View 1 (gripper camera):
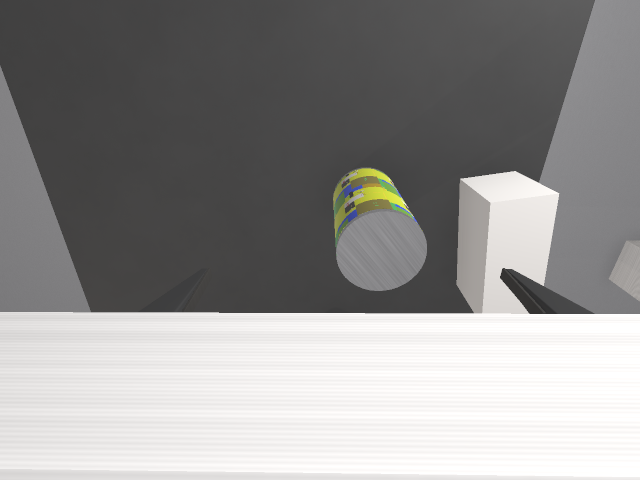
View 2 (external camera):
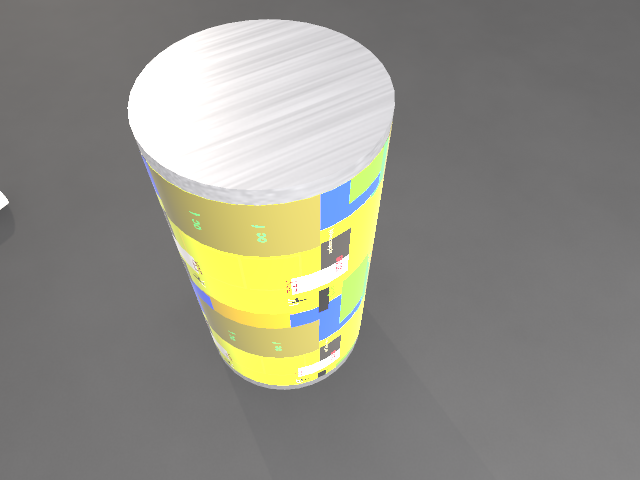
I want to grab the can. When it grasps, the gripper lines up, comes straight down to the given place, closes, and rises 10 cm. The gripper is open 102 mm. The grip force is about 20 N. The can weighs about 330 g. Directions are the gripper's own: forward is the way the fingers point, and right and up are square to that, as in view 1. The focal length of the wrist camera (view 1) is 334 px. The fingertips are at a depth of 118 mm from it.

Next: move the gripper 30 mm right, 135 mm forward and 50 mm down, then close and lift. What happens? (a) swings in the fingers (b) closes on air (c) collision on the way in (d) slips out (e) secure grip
e

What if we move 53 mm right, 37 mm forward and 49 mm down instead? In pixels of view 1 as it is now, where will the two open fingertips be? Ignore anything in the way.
(349, 315) and (549, 316)

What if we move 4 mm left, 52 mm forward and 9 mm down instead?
(237, 232) and (439, 232)
